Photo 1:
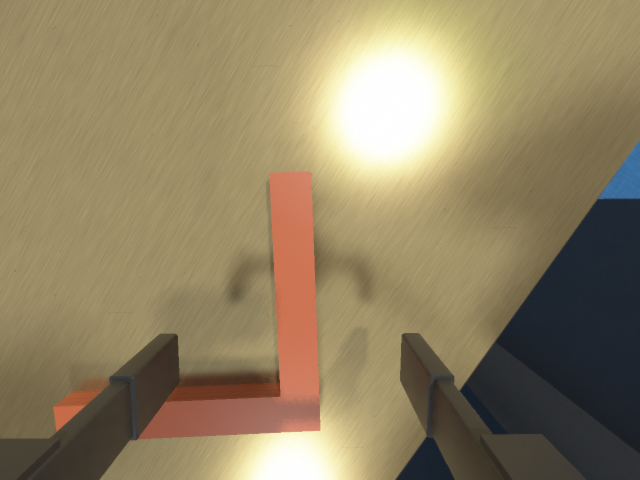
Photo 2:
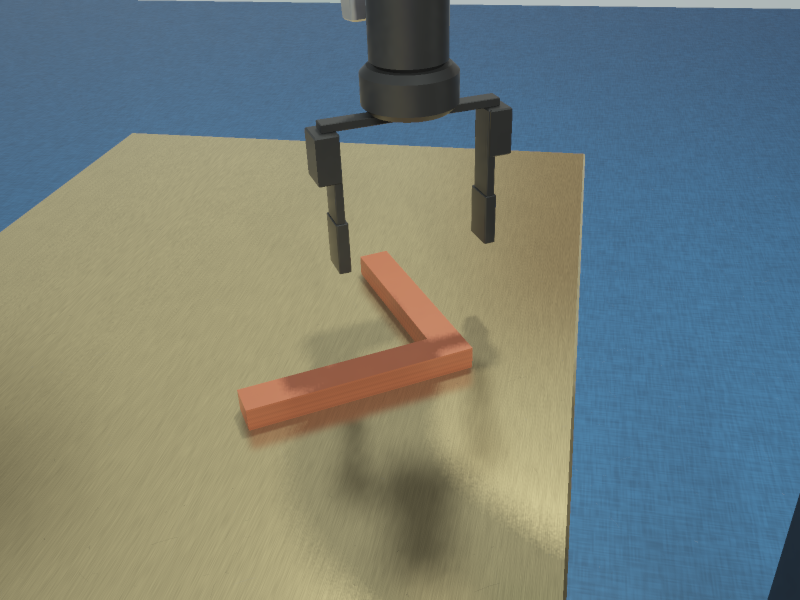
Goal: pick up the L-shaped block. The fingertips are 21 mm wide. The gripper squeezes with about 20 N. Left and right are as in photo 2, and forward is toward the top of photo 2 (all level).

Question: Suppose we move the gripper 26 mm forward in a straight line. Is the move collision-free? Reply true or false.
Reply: true
